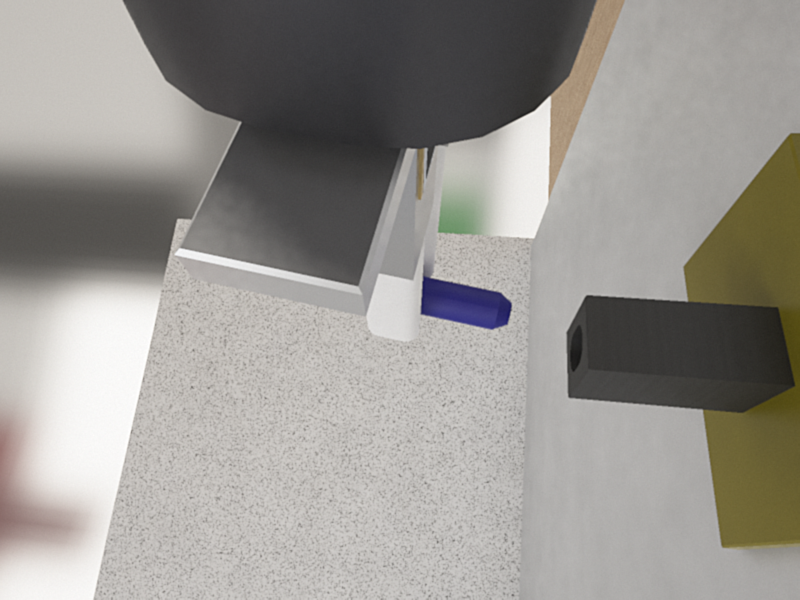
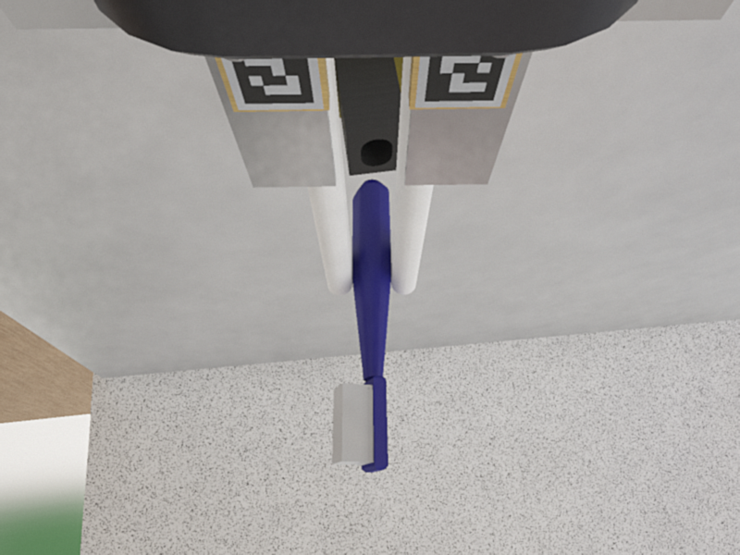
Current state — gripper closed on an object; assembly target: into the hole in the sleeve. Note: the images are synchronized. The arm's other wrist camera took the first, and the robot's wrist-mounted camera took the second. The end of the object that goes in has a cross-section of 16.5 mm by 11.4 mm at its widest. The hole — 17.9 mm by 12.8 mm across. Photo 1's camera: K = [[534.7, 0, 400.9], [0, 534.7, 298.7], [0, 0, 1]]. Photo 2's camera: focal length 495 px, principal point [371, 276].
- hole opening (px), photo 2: [376, 153]
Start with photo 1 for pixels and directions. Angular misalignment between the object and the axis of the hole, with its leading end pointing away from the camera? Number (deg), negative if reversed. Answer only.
+1
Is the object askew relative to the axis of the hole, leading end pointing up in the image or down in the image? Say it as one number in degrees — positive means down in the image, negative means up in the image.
+8
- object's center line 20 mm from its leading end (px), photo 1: [444, 300]
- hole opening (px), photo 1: [576, 348]
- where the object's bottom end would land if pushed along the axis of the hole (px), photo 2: [362, 138]
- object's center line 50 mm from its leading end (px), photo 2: [372, 315]
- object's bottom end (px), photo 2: [370, 187]
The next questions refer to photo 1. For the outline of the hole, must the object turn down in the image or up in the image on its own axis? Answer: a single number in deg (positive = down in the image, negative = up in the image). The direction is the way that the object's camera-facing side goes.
-21
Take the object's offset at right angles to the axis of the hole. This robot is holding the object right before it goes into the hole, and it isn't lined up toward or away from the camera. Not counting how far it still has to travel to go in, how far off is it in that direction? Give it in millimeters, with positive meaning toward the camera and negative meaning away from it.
+7.2 mm
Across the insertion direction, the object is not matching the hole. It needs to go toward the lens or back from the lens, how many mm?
Back from the lens, 7.2 mm.
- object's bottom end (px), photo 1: [509, 314]
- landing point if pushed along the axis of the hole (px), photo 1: [582, 319]
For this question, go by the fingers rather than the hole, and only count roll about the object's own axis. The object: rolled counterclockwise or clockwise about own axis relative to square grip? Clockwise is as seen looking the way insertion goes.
clockwise
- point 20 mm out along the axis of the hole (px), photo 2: [384, 196]
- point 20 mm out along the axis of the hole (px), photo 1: [510, 343]
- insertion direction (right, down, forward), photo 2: [-0.14, -0.92, 0.37]
